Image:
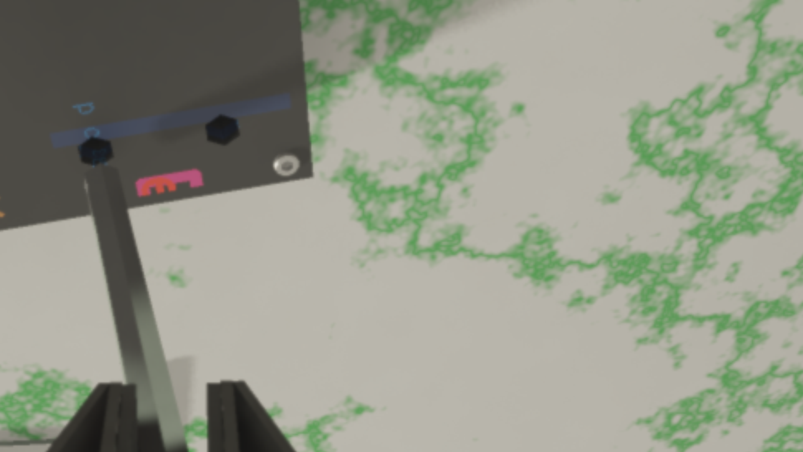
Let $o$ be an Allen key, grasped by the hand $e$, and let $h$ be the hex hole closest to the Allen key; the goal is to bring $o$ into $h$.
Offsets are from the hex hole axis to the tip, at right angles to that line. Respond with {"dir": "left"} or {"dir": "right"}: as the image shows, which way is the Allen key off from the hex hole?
{"dir": "right"}

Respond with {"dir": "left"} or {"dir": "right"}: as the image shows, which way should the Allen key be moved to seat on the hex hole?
{"dir": "left"}

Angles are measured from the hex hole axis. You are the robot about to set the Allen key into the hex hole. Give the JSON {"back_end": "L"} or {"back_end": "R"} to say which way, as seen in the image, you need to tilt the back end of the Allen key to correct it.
{"back_end": "L"}

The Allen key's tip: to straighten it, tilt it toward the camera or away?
Away, by 2°.

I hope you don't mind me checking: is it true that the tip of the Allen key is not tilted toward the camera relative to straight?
No

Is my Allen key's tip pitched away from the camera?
No.

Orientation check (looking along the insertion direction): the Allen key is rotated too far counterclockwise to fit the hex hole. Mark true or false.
False

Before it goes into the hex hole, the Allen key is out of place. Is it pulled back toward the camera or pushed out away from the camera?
Pushed out

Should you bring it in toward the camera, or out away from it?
In toward the camera
